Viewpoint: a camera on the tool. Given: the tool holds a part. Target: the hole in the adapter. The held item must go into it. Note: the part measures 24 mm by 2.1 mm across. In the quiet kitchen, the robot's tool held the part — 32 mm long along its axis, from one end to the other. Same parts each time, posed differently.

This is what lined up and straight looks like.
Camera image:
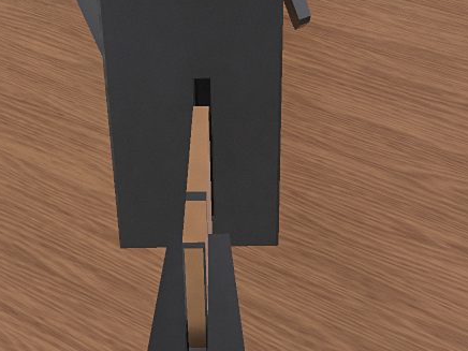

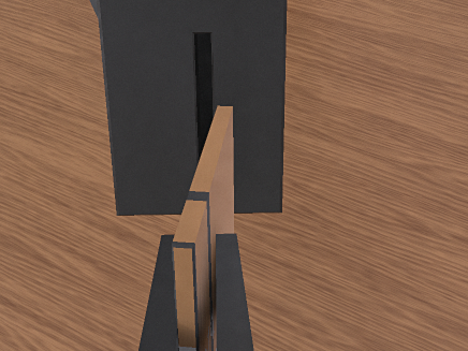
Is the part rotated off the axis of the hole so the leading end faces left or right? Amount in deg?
8° right
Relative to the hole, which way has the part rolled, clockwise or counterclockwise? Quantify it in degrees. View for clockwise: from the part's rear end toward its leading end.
0°
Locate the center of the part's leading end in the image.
(226, 181)

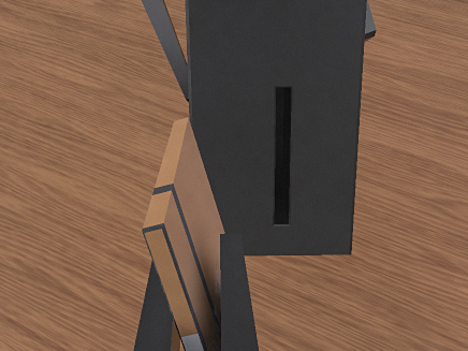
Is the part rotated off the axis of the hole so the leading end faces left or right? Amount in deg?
1° right
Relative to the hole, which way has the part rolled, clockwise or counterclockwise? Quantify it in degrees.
15° counterclockwise
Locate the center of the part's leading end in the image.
(205, 194)

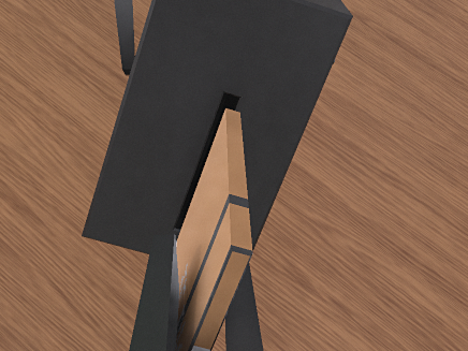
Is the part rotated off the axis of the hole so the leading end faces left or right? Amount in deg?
0°
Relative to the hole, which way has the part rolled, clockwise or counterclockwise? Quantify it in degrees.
0°
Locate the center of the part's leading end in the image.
(206, 181)

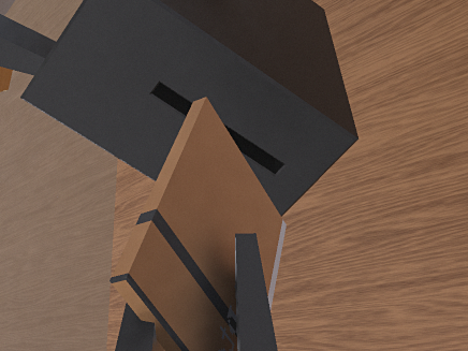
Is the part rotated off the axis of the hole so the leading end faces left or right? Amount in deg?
9° right
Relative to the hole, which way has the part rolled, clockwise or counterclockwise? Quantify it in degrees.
25° clockwise
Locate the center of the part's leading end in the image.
(242, 165)

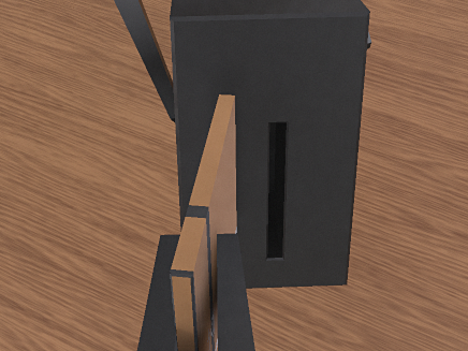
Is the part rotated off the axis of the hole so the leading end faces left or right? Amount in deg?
11° right
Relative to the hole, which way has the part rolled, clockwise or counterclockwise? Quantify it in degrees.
0°
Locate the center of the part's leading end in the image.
(228, 166)

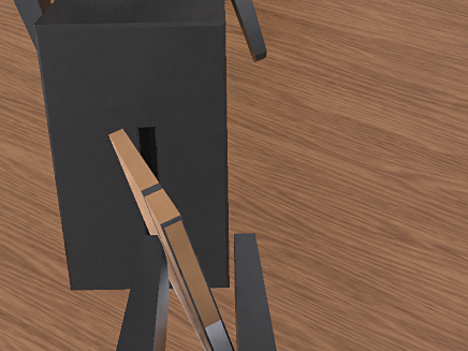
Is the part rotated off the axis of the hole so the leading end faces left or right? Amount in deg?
16° left
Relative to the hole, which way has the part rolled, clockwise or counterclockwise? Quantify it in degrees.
16° counterclockwise
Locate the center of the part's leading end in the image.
(145, 204)

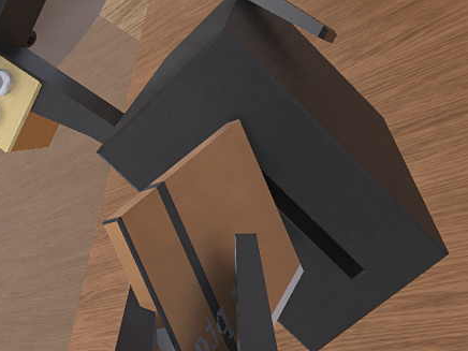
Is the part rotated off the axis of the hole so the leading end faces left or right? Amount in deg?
18° right
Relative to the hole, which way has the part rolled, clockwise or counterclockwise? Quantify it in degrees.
20° clockwise
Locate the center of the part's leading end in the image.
(265, 197)
